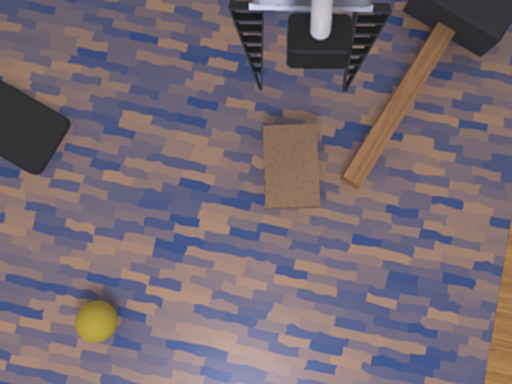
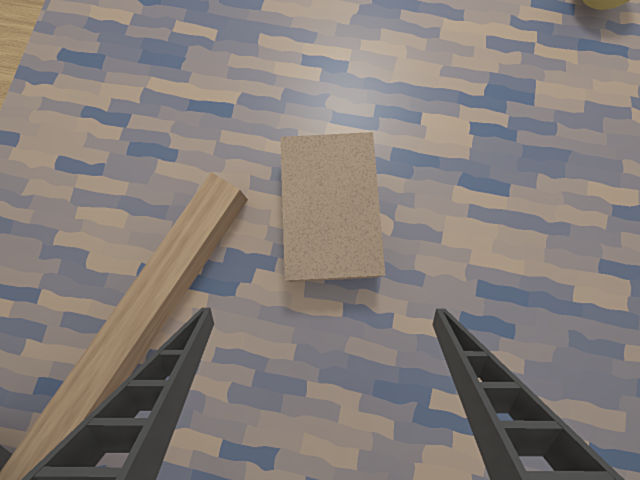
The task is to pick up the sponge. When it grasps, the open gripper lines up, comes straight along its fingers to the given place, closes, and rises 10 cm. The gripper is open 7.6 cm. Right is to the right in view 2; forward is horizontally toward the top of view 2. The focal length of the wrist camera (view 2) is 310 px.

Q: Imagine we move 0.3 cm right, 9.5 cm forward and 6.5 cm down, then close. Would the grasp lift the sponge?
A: No
